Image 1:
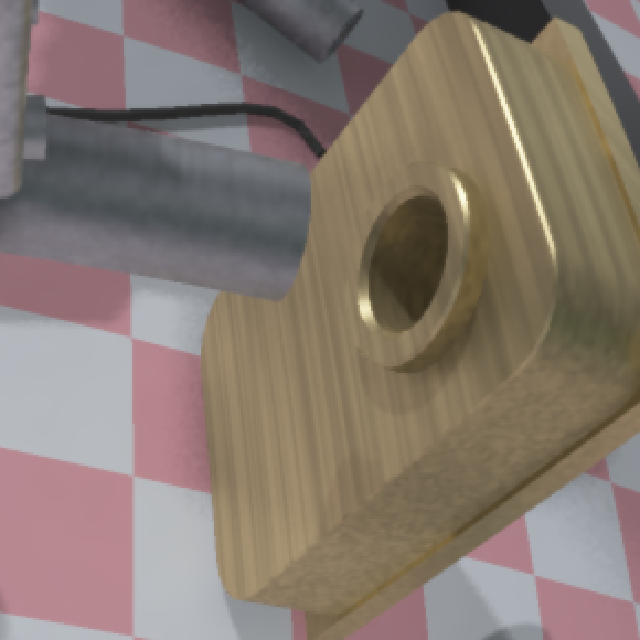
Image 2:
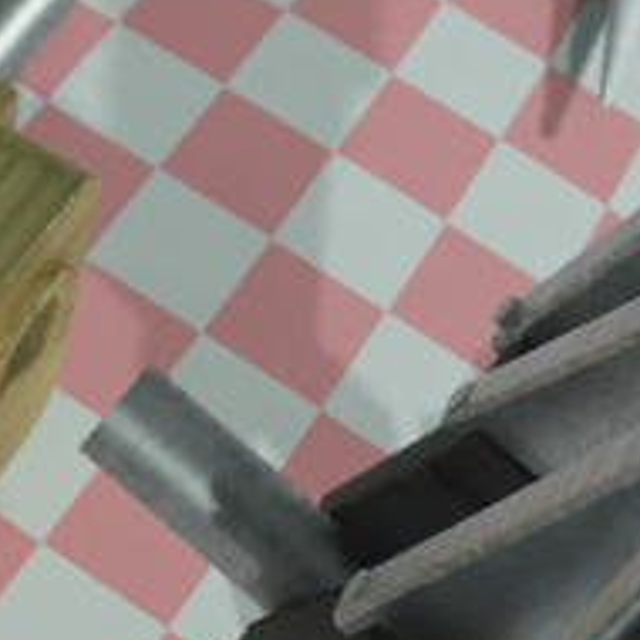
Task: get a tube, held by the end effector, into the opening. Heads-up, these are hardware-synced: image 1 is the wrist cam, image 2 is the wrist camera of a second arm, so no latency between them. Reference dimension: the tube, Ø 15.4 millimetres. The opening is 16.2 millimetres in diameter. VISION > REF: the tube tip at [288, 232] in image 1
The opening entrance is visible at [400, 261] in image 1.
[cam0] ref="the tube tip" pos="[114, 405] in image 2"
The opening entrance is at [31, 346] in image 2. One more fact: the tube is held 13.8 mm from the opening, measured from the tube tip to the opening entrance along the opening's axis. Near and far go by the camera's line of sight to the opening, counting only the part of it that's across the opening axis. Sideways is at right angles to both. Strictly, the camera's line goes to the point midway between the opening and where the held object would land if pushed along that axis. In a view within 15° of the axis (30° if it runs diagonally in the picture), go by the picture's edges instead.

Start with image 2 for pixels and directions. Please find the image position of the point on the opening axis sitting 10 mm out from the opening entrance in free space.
[93, 383]
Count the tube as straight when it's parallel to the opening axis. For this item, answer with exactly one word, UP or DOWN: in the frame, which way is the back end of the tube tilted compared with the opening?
DOWN
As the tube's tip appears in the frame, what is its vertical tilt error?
Tip tilted up
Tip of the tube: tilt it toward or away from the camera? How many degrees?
Away, 7.2°
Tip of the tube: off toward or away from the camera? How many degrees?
Toward, 7.2°
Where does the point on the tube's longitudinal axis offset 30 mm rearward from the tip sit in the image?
[281, 550]
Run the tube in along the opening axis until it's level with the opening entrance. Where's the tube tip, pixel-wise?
[28, 353]
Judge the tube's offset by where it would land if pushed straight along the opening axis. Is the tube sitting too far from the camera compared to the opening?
Yes
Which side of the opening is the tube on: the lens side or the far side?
the far side
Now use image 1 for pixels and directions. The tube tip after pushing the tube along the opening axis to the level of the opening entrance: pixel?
[393, 265]
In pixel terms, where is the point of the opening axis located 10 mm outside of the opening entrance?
[325, 237]
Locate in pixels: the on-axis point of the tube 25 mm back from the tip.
[59, 188]
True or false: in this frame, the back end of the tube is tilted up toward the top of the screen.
False
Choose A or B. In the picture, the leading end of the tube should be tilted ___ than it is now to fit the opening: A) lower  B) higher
A
